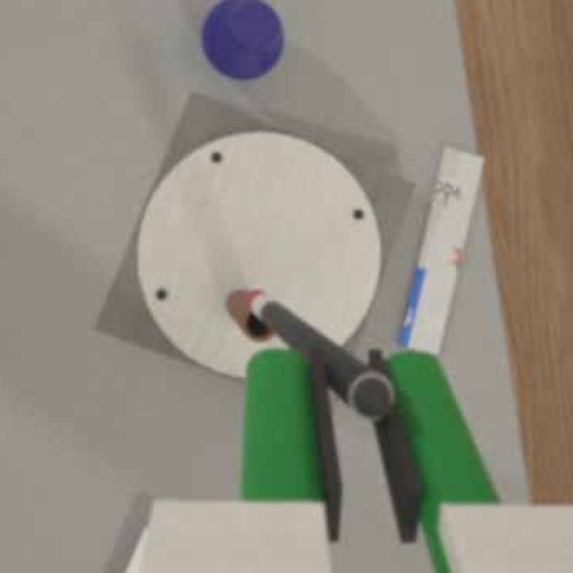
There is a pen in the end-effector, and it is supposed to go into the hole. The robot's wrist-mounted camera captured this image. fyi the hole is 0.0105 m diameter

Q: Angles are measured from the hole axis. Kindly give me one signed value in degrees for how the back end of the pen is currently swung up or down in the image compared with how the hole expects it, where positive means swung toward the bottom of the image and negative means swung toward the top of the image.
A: +2°

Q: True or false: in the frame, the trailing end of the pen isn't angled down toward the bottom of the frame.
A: False

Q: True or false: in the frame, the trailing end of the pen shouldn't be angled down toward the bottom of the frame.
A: True

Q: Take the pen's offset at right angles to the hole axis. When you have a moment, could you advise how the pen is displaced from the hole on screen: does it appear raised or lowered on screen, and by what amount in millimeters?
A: Raised, 9 mm

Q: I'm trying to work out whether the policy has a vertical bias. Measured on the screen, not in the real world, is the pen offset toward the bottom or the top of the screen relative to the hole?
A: Top

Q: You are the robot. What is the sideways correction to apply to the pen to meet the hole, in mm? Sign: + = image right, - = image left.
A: +2 mm
